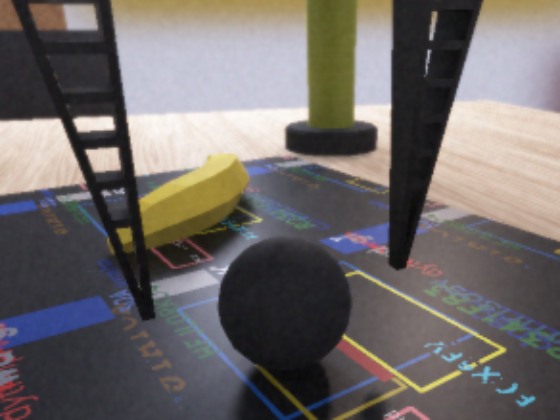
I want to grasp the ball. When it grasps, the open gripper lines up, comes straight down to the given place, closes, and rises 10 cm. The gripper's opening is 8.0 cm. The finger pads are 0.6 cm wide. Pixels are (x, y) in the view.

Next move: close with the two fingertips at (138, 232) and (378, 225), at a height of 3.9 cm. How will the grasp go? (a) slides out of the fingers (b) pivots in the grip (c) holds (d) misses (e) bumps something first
d
